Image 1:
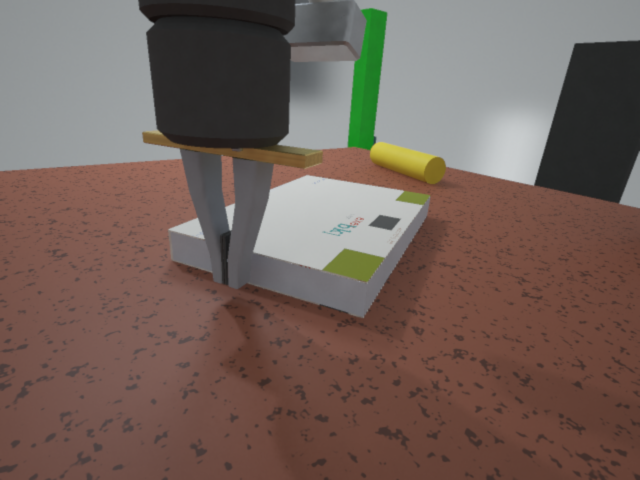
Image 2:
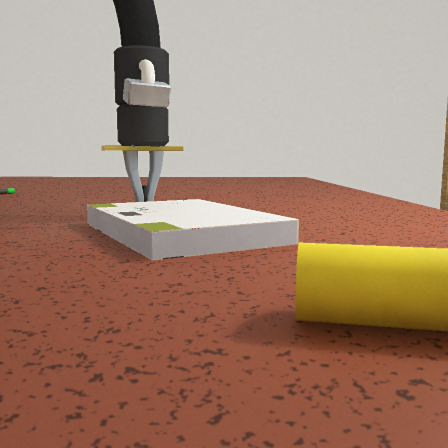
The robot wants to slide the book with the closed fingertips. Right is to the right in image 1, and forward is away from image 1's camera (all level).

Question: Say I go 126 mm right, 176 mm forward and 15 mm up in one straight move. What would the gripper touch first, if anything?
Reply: The book
